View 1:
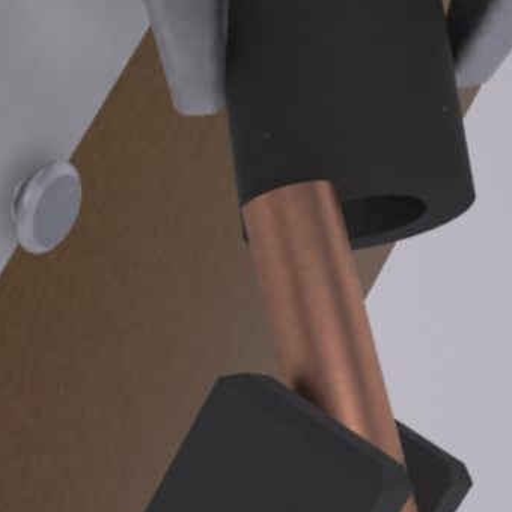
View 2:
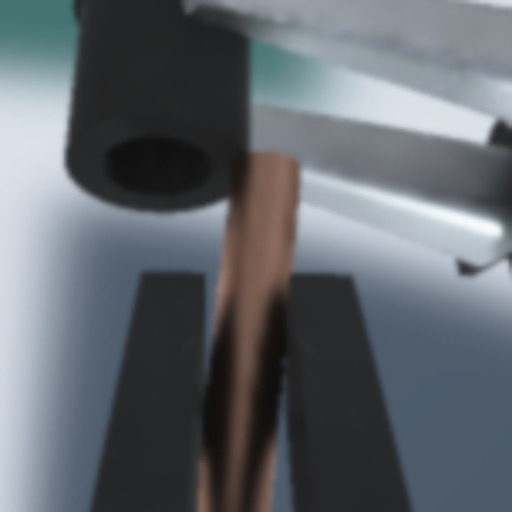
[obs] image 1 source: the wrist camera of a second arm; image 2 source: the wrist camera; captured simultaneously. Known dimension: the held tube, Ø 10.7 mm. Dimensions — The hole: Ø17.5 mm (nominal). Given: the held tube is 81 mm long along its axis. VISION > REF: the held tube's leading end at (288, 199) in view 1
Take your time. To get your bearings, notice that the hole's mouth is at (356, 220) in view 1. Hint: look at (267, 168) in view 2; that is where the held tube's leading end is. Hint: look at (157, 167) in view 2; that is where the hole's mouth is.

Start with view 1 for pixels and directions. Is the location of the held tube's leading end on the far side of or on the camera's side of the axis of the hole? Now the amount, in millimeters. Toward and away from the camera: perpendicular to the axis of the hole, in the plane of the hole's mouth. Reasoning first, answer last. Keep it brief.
View 1: tip at (288, 199), hole at (356, 220)
View 2: tip at (267, 168), hole at (157, 167)
Let g be the gap along the axis, d the offset away from view 1's camera, and s the offset to the right in view 1
s ≈ -7.6 mm
In view 1 it looks -3.6 mm out along the axis: 0.96 g + 0.28 d + 0.01 s = -3.6
In view 2 it looks 16.8 mm across the axis (right is positive): -0.96 d - 0.29 s = 16.8
Solving: g = 0.8 mm, d = -15.2 mm
Answer: camera's side, 15.2 mm
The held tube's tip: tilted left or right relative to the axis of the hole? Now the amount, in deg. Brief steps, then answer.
Tip at (288, 199)
20 mm back along its center line: (330, 371)
If it were straight, that would be at (312, 373)
The difference has a component of 18.3 px right
At about 9.22 px/mm, that's 18.3 / 9.22 = 2.0 mm
Its back end leans asin(2.0 / 20) = 6° that way, so its tip points left
Answer: left, 6 deg
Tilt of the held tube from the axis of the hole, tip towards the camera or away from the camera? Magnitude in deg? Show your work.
If it were straight, the held tube would be seen about 72° from end-on
It's seen about 75° from end-on
Its back end leans 75 - 72 = 3° away from the camera, so its tip points towards the camera
Answer: towards, 3 deg
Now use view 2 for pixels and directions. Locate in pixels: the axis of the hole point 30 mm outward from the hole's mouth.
(147, 348)
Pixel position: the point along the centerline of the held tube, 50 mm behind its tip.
(232, 494)
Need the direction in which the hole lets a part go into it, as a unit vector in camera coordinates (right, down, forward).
[0.02, -0.89, 0.46]
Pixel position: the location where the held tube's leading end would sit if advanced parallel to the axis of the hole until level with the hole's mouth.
(267, 164)
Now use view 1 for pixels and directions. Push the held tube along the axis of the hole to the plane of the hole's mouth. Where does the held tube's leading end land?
(287, 192)
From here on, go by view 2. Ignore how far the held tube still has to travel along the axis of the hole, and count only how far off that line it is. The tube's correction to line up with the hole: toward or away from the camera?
Away
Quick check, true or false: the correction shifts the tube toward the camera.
False
